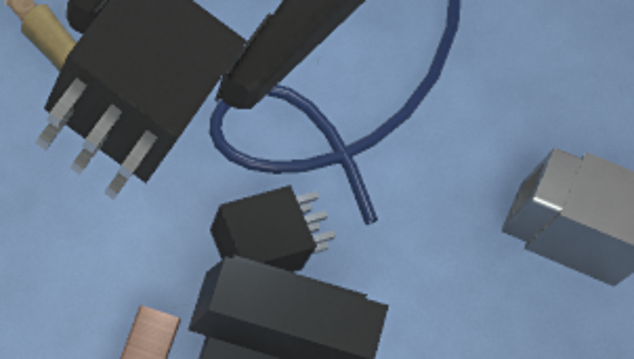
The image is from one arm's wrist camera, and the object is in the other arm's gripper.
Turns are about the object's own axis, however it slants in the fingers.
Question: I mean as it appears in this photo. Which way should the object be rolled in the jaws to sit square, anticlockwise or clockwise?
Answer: Anticlockwise
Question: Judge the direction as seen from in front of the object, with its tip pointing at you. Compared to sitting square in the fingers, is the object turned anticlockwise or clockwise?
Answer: Clockwise
